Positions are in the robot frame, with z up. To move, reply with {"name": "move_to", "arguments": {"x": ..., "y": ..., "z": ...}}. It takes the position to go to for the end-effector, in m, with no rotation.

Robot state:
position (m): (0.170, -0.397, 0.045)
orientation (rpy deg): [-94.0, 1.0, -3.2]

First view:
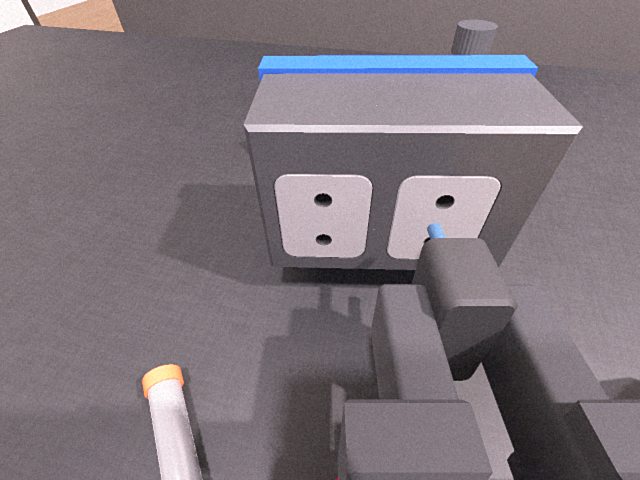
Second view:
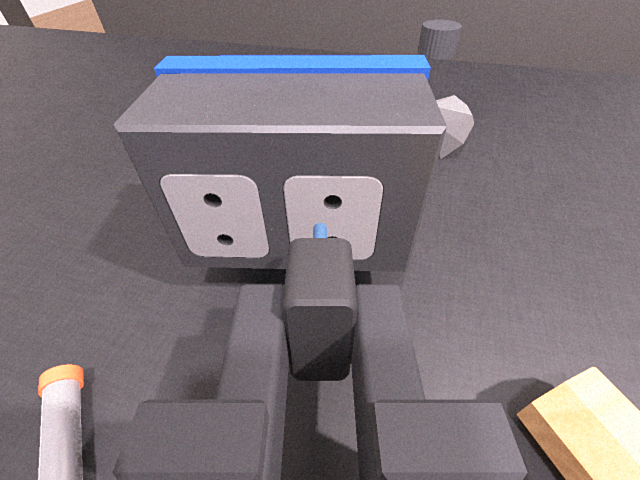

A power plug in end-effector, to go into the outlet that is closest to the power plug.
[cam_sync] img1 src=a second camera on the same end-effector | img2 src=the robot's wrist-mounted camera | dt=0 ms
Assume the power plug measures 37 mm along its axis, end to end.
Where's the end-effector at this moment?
(0.170, -0.397, 0.045)
